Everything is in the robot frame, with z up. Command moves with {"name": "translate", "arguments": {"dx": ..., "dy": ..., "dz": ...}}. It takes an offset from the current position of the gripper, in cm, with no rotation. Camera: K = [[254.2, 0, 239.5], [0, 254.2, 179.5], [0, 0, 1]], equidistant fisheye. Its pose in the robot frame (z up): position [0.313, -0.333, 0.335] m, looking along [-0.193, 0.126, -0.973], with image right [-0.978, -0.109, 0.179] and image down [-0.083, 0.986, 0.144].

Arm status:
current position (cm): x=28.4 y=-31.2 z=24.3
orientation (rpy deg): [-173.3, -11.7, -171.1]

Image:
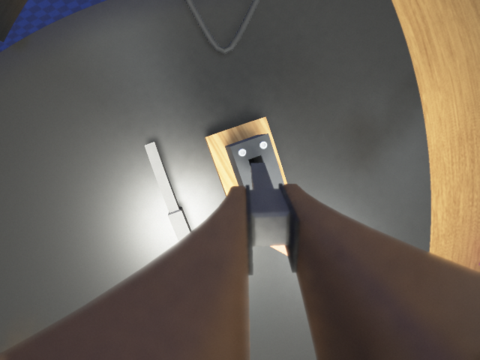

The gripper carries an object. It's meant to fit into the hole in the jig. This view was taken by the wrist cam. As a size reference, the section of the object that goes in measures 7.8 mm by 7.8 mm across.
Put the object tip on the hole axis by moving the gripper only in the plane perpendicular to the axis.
{"name": "translate", "arguments": {"dx": -0.1, "dy": -0.3, "dz": 0.0}}
